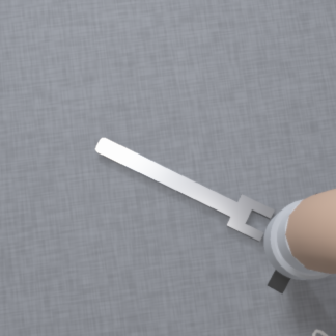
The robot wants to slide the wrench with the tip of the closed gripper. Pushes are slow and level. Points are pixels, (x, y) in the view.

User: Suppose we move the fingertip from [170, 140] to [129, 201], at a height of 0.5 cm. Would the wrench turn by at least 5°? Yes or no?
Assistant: Yes
